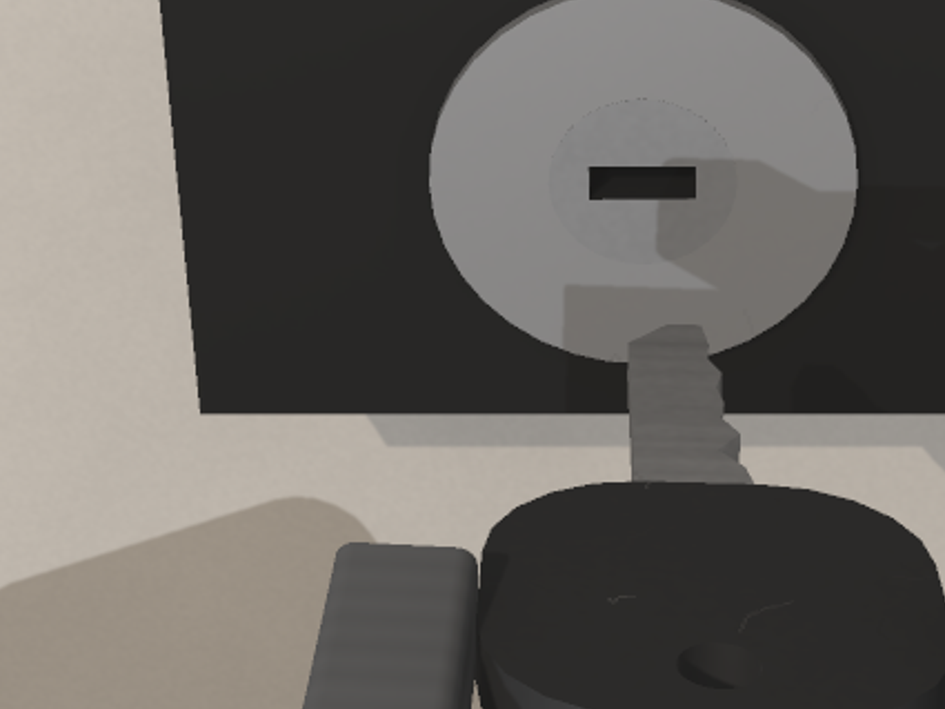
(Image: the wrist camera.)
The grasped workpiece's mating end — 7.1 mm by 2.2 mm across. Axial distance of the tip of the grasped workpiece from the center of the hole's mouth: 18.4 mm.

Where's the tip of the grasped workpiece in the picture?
x=683, y=341
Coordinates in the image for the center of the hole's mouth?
x=642, y=182
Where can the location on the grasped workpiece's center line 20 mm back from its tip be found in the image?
x=697, y=490
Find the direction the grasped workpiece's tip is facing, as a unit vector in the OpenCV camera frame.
[0.02, -0.24, 0.97]
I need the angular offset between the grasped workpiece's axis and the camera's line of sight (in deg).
24
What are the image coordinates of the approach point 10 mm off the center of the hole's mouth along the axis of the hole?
x=642, y=257
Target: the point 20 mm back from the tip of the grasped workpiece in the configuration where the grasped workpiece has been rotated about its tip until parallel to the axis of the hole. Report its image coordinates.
x=689, y=541
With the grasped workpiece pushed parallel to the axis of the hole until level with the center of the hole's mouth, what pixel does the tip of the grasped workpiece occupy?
x=679, y=195
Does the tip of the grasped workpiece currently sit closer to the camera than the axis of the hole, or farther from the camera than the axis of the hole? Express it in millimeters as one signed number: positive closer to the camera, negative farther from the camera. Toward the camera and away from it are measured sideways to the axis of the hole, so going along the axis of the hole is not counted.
-1.0
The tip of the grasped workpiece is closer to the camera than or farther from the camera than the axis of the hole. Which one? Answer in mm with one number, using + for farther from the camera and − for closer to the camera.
1.0
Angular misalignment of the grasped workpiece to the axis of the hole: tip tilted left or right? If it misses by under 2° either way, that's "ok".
ok
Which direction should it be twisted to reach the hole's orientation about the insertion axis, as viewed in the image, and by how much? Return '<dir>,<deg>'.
counterclockwise,2
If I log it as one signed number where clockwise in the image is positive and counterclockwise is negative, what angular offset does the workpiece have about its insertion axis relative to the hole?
2°
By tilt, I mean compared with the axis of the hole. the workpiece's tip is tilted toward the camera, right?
no
